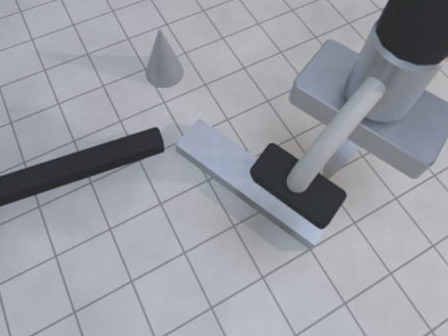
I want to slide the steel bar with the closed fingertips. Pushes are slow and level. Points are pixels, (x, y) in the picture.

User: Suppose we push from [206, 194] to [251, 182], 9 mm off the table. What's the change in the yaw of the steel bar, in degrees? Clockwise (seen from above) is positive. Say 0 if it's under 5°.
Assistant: 0
